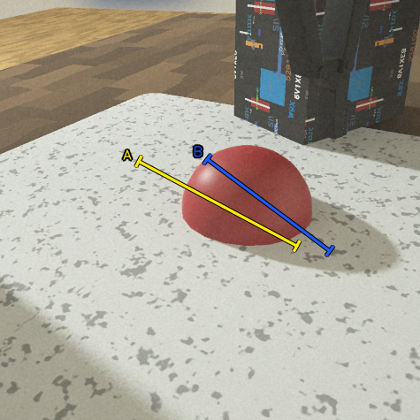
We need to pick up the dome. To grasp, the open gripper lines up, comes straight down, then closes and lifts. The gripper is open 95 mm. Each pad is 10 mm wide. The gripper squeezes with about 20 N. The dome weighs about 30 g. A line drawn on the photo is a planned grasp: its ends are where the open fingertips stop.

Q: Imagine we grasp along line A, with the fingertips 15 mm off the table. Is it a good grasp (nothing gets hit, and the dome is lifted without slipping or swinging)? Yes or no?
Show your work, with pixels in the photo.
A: Open fingertips: [138, 161] and [296, 245]
Way in: clear.
The fingers overlap it by 7 mm from their tips.
They only catch its edge, so the first finger pushes it aside.
Answer: No
